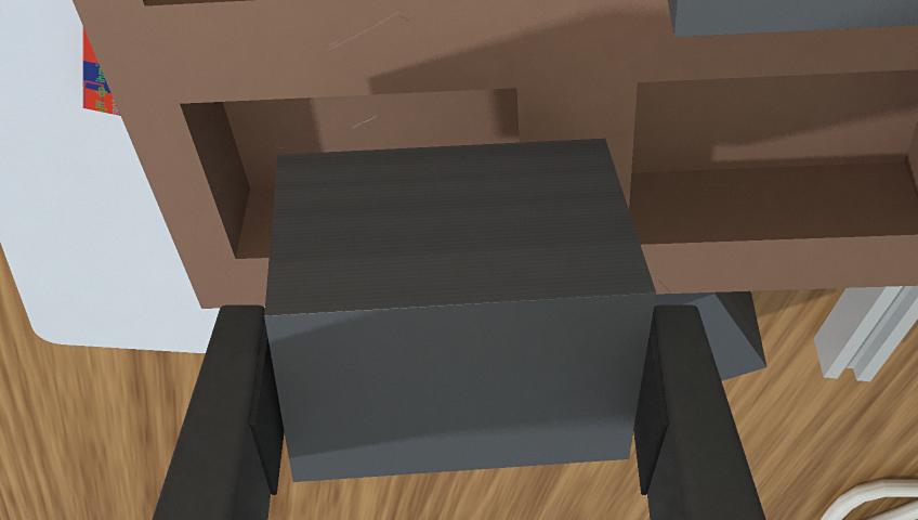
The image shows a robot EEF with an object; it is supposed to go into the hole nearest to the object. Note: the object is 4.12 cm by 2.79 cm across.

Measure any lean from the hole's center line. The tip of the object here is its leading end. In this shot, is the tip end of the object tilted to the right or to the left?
It's tilted to the left.

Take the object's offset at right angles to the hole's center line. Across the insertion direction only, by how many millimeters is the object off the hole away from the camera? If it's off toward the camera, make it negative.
-3.2 mm

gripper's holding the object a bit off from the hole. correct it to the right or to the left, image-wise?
to the left

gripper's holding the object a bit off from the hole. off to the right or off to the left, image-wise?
to the right

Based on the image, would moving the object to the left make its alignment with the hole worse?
No

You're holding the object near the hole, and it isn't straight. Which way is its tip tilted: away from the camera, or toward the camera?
away

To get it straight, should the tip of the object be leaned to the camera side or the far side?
Lean it 8.7° to the camera side.

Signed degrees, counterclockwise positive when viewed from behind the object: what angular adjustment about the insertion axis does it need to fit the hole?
+4.4
